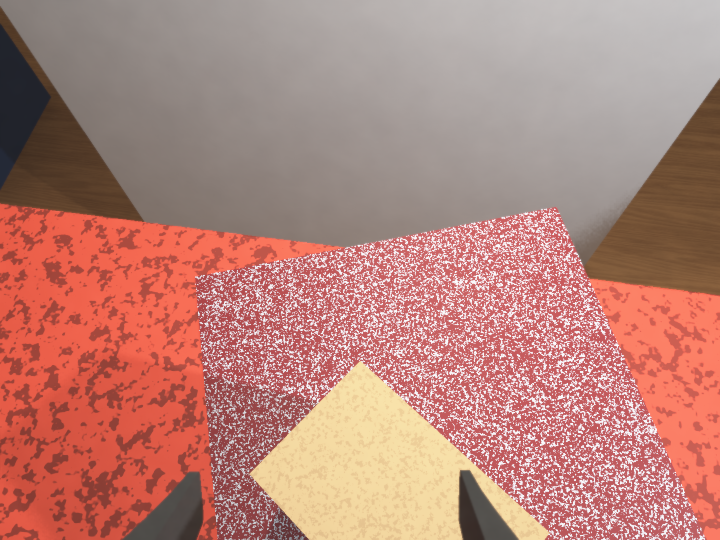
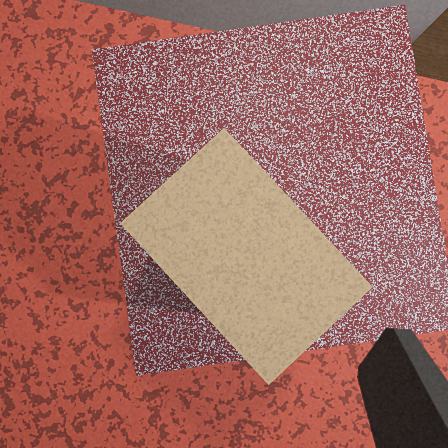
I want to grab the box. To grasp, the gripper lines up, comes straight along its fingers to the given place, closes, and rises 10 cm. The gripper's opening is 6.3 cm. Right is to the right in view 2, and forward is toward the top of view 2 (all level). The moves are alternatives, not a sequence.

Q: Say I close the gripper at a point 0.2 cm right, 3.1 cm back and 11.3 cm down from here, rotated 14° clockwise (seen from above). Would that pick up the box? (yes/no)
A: no

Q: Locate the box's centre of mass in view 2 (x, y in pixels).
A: [240, 248]

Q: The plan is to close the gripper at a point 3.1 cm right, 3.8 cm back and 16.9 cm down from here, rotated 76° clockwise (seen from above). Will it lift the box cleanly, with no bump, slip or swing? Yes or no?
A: No

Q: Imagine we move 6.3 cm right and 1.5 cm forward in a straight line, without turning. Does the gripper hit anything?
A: No
